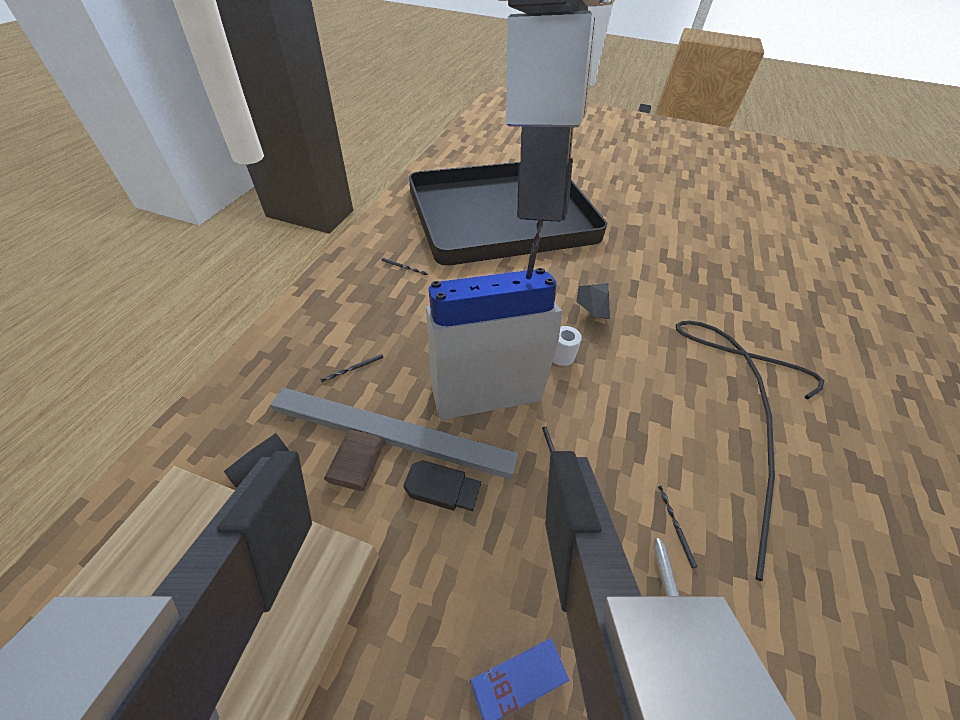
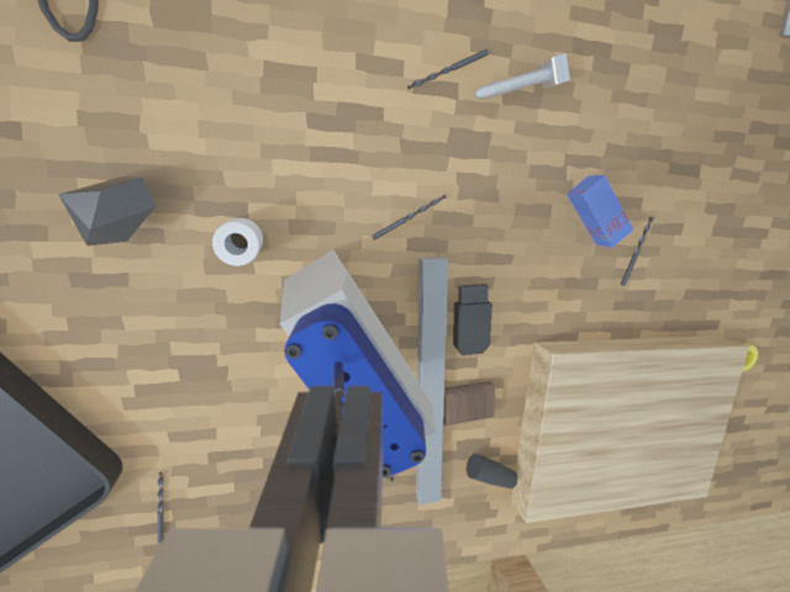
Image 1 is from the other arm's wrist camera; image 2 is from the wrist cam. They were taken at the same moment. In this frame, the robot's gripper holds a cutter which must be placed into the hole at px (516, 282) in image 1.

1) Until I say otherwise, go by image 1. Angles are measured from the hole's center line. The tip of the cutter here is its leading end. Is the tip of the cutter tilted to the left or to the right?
The tip is tilted to the left.
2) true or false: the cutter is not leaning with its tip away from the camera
false
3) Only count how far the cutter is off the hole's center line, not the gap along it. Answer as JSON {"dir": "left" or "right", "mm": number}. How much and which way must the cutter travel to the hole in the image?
{"dir": "left", "mm": 7.4}
